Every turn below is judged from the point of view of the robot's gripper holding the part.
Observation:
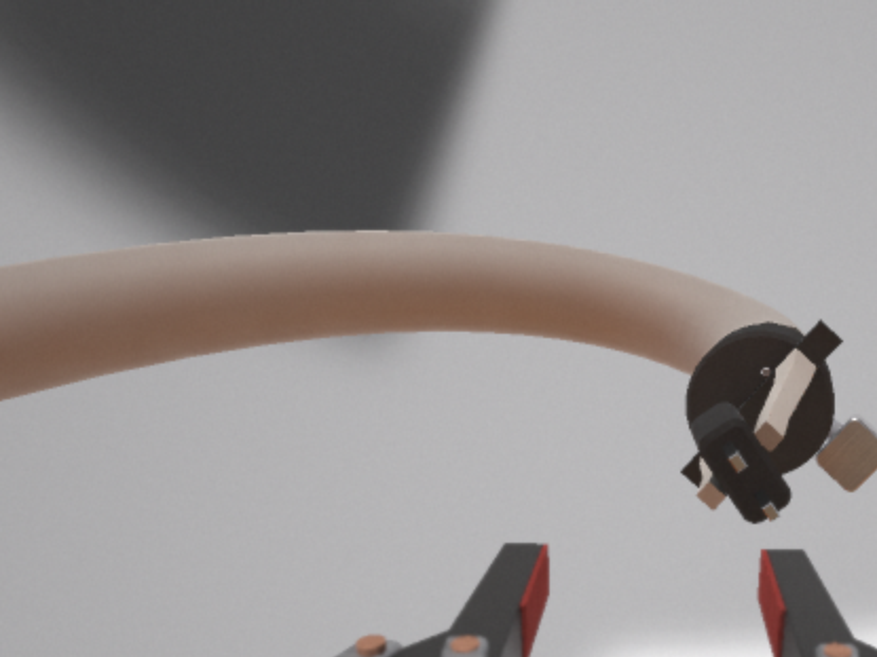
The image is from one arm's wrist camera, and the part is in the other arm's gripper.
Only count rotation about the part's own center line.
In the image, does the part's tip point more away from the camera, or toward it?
Toward
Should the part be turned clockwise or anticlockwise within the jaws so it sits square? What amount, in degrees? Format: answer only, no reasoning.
16° clockwise
